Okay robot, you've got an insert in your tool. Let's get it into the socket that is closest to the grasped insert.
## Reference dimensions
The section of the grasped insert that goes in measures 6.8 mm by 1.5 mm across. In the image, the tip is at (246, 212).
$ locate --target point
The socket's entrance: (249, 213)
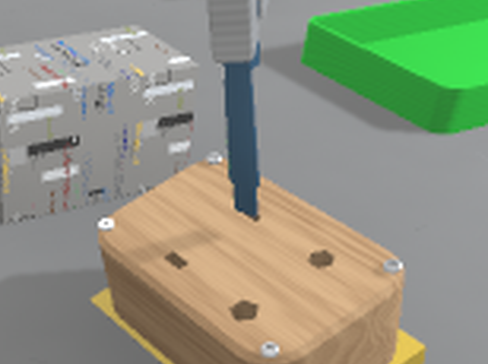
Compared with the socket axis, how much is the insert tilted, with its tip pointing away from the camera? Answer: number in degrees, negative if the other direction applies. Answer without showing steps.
0.0

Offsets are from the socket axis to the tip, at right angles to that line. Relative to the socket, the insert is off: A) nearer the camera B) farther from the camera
A

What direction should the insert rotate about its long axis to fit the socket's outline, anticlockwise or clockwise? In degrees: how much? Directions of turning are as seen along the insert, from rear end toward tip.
Unclear from this view: probably between 47.0 degrees clockwise and 0.0 degrees. A closer look or another angle would help.

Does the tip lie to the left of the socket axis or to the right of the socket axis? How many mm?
Left, 0.9 mm
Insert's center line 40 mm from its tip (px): (238, 83)
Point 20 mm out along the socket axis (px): (246, 154)
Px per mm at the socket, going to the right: 3.7
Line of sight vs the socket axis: 50.2 degrees
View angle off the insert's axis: 50.3 degrees
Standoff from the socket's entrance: 3.8 mm
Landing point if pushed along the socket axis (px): (246, 222)
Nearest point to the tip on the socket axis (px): (248, 202)
